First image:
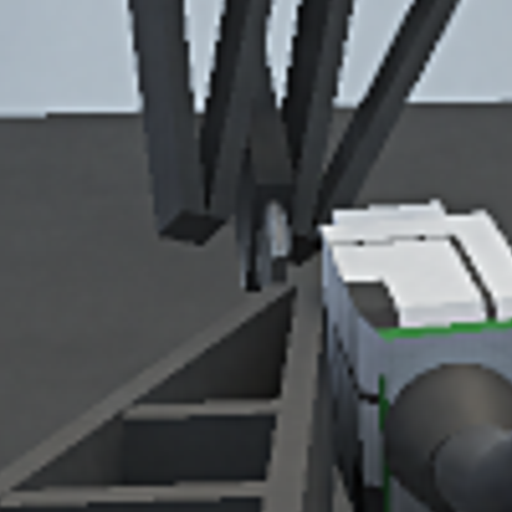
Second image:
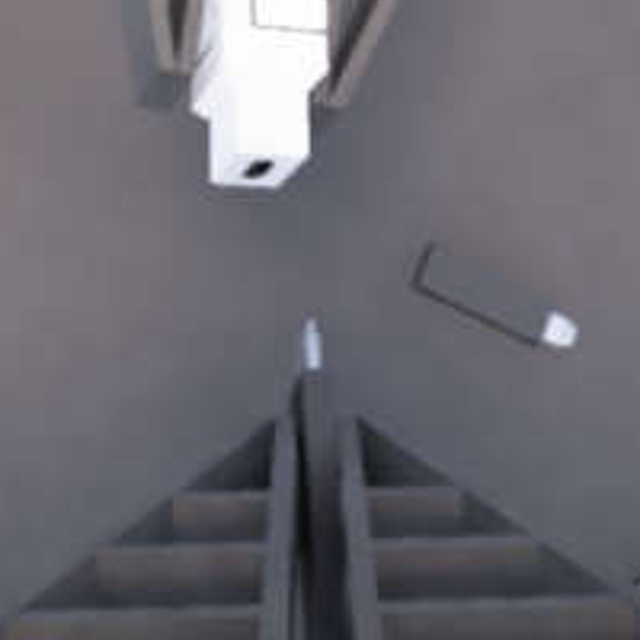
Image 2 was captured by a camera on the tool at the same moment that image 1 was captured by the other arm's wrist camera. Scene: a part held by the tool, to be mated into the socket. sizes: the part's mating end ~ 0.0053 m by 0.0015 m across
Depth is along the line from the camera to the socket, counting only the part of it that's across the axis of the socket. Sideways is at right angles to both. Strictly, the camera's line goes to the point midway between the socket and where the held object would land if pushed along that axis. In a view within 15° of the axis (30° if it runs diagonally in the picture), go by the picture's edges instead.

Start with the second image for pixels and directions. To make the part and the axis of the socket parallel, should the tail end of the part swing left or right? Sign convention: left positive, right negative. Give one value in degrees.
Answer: 2
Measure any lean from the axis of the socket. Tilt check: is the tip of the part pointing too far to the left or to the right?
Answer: left
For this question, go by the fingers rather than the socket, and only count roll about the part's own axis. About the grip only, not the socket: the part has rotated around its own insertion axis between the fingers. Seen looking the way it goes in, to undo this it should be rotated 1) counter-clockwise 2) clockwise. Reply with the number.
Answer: 1
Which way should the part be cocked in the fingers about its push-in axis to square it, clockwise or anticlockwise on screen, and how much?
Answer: anticlockwise, 10°
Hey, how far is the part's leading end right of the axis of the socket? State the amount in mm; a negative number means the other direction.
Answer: 4
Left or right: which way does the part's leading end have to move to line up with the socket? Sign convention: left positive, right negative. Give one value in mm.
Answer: 4
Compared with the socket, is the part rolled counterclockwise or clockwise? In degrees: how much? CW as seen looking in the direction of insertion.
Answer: 7° counterclockwise
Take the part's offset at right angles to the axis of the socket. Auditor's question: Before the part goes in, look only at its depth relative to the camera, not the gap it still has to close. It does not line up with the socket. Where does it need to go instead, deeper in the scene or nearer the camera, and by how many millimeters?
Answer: Nearer the camera, 5 mm
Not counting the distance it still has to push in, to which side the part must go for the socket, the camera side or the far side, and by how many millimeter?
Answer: To the camera side, 5 mm.
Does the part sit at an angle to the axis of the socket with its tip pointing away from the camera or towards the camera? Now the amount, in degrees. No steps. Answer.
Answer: 11° away
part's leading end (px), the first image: [278, 278]
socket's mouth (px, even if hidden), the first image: [388, 289]
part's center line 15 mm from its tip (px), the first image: [258, 173]
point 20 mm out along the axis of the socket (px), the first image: [345, 198]
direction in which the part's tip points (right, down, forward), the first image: [0.14, 0.37, -0.92]
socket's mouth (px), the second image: [258, 169]
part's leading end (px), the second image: [306, 328]
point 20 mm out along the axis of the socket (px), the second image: [261, 384]
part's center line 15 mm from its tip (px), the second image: [316, 485]
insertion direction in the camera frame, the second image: [-0.03, -0.96, 0.28]
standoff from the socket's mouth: 14 mm
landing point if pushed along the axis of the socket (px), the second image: [303, 182]
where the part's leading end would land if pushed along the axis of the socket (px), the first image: [303, 350]
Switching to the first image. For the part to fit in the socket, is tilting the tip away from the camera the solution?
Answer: No
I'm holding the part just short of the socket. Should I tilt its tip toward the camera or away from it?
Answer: Toward the camera.
